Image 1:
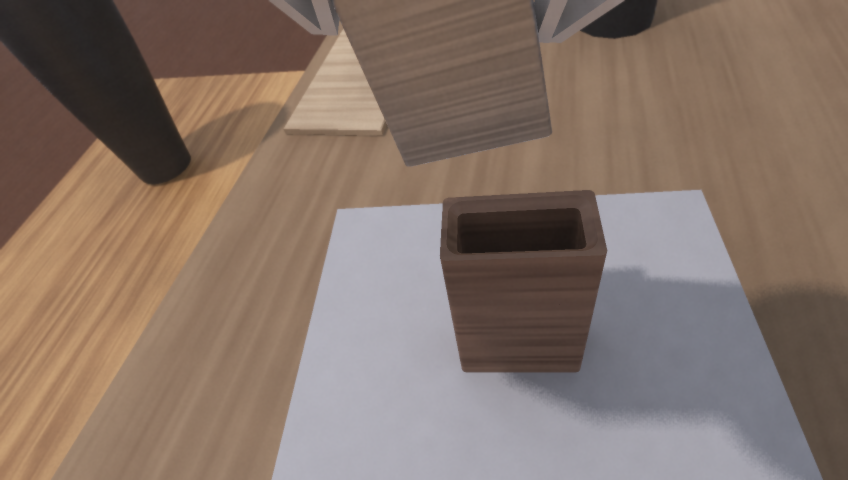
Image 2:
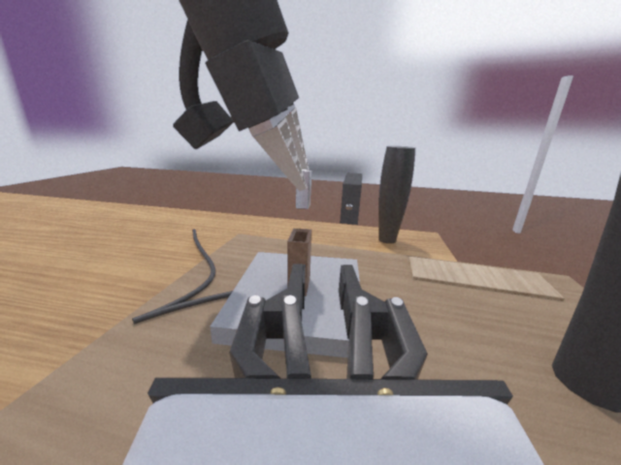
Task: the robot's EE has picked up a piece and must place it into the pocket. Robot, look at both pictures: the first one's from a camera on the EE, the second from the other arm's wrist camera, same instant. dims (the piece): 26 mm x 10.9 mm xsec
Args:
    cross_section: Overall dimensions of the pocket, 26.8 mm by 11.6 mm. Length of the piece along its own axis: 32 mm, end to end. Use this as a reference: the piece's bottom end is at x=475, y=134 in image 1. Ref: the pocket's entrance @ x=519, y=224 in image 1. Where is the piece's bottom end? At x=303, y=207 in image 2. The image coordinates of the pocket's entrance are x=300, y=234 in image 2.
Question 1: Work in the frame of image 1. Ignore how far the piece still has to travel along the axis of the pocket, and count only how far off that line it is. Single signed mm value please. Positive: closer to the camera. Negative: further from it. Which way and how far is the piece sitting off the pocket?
-1.0
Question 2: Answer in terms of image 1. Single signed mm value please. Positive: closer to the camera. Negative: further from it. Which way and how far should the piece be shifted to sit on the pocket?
1.0
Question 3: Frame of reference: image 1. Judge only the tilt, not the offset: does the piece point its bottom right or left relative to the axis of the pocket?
right
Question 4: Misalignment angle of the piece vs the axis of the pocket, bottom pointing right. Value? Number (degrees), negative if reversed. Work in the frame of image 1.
9
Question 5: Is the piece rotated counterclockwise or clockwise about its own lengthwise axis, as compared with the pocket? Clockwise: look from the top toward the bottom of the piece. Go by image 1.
counterclockwise
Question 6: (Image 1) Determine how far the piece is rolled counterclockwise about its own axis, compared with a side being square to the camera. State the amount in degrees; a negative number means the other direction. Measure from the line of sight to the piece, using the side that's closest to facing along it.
-8
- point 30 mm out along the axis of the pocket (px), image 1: x=519, y=105
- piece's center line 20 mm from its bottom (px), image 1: x=445, y=31
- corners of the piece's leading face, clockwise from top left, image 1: x=411, y=132, x=543, y=101, x=550, y=136, x=408, y=167
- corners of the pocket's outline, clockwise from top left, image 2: x=296, y=229, x=308, y=230, x=305, y=241, x=291, y=240
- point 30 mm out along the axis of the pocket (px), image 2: x=301, y=202
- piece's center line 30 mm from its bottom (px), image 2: x=304, y=172
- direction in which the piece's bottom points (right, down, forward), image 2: [-0.05, 0.98, 0.21]
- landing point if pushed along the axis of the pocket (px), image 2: x=302, y=231
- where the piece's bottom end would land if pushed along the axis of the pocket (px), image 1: x=482, y=222
